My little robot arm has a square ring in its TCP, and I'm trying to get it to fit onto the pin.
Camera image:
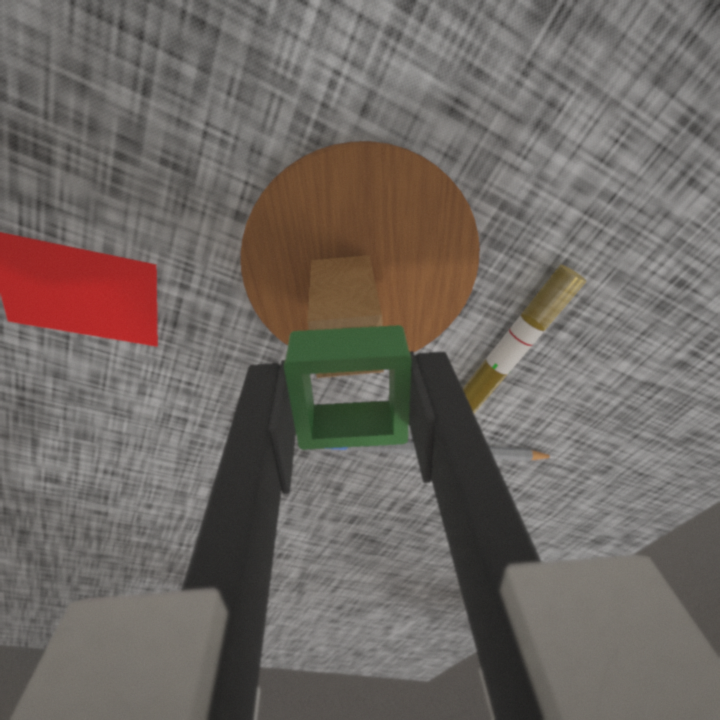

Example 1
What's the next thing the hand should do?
It's lined up and straight, so slide it straight on.
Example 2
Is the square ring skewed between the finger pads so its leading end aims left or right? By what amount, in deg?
1° right
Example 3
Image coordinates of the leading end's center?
(349, 372)
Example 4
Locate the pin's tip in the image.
(348, 352)
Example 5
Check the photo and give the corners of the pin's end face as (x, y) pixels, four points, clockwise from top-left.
(314, 330), (376, 324), (378, 372), (322, 377)
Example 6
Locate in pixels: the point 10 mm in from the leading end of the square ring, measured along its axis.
(350, 395)
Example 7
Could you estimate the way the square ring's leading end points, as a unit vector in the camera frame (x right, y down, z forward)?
[-0.03, -0.57, 0.82]
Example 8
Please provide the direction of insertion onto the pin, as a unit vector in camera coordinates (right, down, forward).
[-0.06, -0.60, 0.80]
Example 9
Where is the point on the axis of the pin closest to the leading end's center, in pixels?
(349, 373)
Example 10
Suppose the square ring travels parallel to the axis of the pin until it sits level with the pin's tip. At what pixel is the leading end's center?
(347, 351)
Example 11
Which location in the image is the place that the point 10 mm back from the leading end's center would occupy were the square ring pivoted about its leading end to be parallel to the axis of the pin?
(351, 396)
